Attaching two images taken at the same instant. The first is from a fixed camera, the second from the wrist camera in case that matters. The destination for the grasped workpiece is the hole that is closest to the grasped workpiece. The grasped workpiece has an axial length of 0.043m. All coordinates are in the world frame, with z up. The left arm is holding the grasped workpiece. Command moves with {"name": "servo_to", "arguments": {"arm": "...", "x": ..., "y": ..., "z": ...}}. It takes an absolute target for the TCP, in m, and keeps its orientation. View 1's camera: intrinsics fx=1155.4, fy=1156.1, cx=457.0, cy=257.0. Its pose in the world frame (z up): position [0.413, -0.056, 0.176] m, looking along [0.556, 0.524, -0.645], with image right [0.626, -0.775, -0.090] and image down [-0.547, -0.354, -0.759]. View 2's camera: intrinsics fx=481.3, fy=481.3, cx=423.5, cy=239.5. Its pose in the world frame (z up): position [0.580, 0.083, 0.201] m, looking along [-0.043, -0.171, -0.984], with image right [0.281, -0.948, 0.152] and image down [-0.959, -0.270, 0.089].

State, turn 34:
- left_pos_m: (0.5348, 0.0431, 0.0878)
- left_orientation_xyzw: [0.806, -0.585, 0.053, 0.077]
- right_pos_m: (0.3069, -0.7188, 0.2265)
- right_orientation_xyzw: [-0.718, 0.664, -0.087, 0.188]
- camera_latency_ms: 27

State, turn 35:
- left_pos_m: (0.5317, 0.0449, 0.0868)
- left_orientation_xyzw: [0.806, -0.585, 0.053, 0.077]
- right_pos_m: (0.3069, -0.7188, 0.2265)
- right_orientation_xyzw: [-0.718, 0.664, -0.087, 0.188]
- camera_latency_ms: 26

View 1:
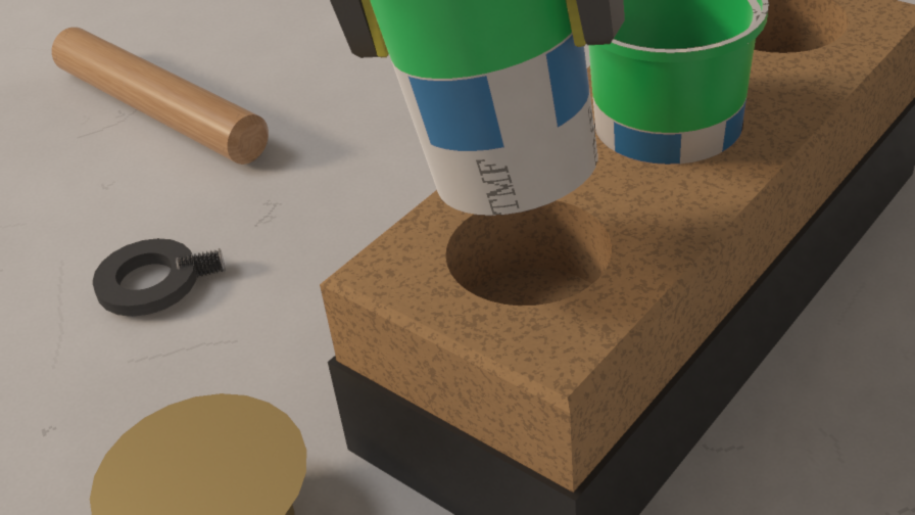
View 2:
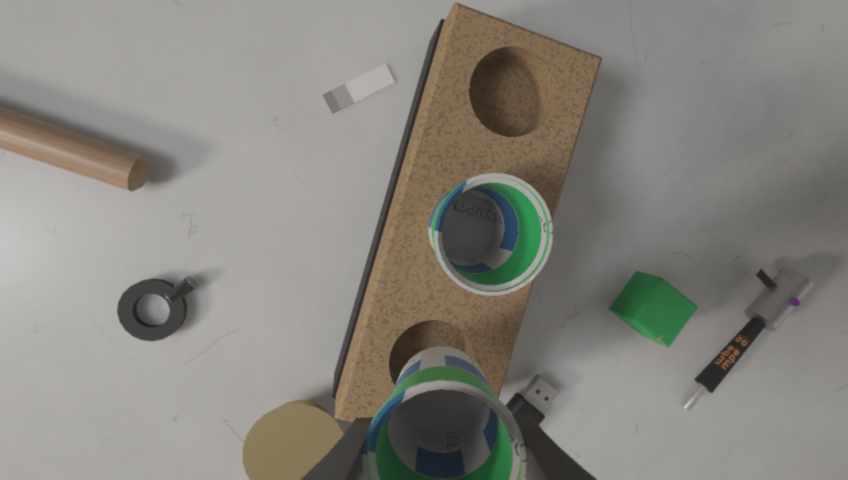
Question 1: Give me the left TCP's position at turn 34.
(0.5348, 0.0431, 0.0878)

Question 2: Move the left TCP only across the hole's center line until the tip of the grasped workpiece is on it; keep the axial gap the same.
{"name": "servo_to", "arguments": {"arm": "left", "x": 0.5338, "y": 0.0453, "z": 0.0868}}

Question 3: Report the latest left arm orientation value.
[0.806, -0.585, 0.053, 0.077]
